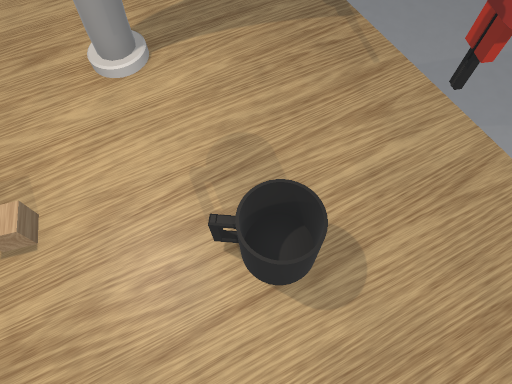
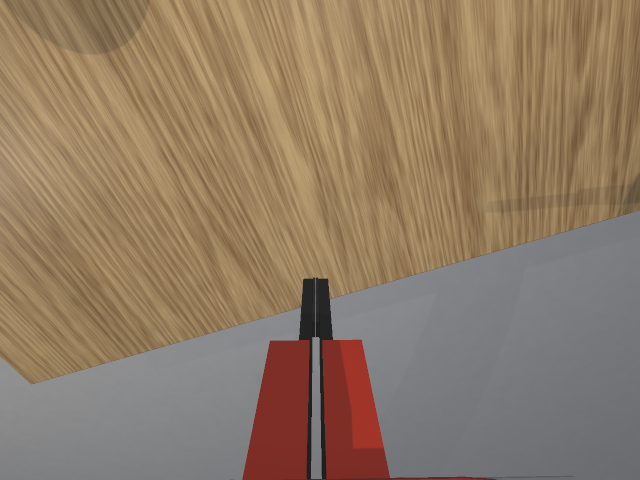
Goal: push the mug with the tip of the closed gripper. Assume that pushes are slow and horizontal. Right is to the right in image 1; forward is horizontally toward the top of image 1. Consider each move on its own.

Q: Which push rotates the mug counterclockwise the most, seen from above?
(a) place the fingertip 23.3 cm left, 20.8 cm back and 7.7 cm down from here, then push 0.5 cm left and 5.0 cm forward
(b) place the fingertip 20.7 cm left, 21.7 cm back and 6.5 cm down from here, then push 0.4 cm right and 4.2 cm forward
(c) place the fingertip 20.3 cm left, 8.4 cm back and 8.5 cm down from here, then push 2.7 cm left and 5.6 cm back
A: (c)

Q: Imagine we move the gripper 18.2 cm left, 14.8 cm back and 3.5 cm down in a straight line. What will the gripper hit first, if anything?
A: The mug

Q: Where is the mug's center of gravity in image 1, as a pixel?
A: [274, 236]
